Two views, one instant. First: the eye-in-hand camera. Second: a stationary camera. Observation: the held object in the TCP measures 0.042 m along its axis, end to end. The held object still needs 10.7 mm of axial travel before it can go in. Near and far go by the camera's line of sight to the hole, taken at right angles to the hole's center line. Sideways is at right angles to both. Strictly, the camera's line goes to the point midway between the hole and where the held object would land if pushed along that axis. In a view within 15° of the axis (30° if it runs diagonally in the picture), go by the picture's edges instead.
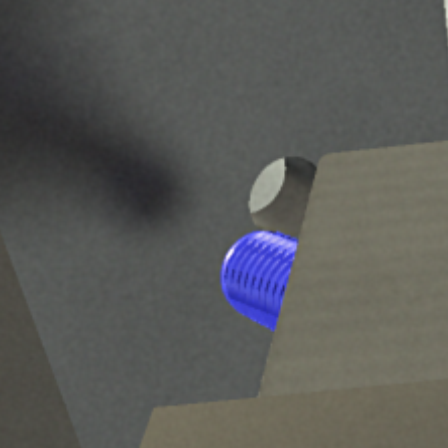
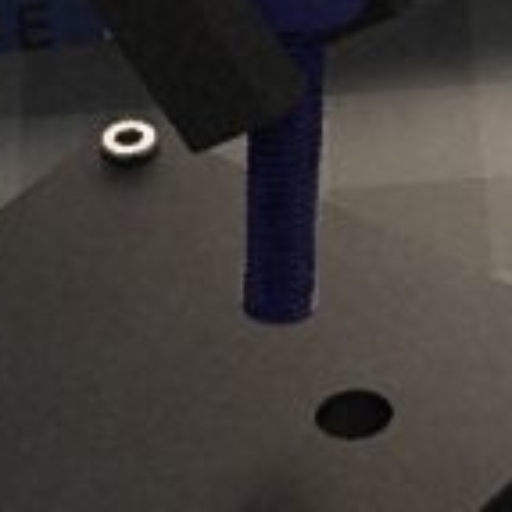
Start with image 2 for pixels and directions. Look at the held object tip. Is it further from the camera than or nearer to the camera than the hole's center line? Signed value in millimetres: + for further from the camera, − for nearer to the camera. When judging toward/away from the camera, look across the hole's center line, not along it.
5.7
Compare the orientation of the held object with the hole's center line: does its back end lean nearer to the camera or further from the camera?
further
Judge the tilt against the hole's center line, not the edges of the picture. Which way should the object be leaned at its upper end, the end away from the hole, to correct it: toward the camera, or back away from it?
Toward the camera
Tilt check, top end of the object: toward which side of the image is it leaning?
Right
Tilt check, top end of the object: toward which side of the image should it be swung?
Left
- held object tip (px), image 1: (260, 273)
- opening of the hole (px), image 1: (288, 198)
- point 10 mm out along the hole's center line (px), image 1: (343, 231)
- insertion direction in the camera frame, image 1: [-0.62, -0.38, 0.69]
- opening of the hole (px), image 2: (354, 414)
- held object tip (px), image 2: (278, 308)
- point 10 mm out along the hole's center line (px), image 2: (348, 341)
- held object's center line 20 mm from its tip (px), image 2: (284, 143)
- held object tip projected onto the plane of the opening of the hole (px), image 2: (284, 386)
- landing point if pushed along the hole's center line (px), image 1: (204, 234)
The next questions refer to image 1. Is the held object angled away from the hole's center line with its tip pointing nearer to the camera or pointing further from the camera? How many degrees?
further, 7.5°
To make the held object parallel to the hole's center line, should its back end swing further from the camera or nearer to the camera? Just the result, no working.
further
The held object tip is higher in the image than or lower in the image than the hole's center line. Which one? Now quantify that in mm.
lower, 7.1 mm
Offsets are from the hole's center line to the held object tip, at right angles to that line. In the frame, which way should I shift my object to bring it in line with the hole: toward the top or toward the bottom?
top
